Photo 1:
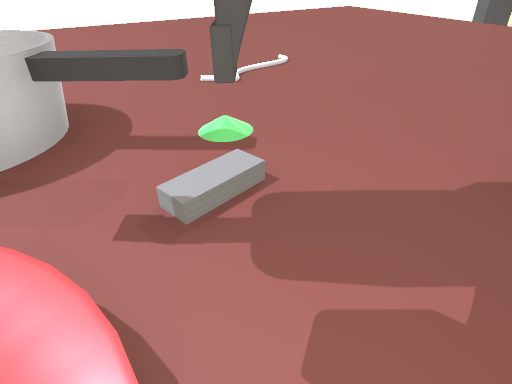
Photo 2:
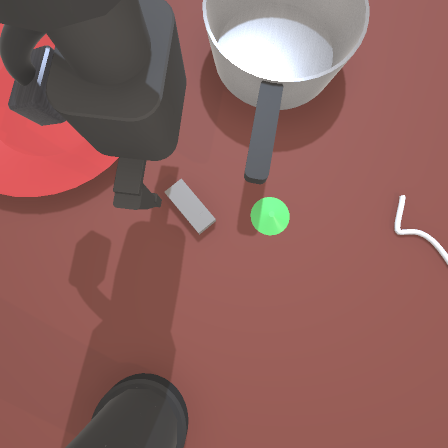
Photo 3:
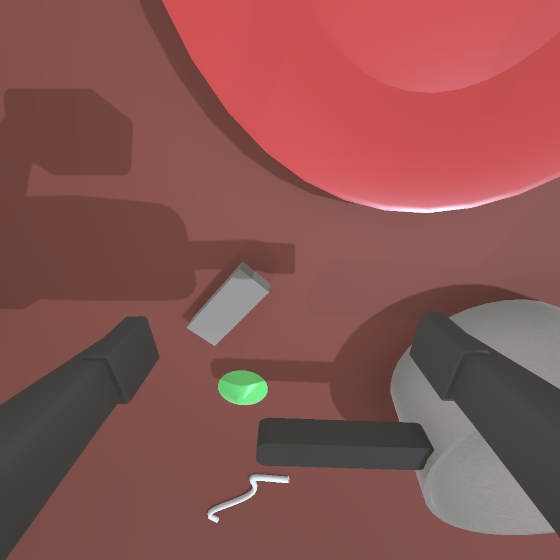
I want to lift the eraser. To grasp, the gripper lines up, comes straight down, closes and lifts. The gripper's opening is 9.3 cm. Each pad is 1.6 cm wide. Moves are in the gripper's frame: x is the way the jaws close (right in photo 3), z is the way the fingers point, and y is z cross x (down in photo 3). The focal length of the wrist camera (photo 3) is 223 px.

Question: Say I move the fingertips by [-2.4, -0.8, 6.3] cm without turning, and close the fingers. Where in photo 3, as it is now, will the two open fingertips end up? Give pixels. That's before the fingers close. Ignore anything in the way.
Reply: [165, 259] and [319, 256]

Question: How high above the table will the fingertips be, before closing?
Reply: 0.7 cm

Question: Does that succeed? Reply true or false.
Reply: false
